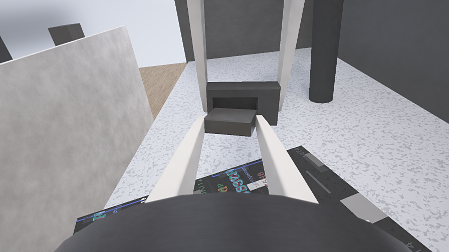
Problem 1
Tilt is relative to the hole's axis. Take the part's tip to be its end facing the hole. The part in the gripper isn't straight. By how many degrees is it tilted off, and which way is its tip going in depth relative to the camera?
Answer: 6°, tip away from the camera
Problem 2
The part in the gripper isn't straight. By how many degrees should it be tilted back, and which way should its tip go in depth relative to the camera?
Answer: 6°, tip toward the camera
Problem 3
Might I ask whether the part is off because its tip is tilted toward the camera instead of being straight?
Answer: No
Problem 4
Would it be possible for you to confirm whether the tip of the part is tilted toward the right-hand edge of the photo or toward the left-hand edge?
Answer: It is tilted toward the right-hand edge.
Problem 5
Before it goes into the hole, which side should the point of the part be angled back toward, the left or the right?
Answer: It should be angled back toward the left.
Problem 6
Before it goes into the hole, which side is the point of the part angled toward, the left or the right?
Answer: It's angled toward the right.
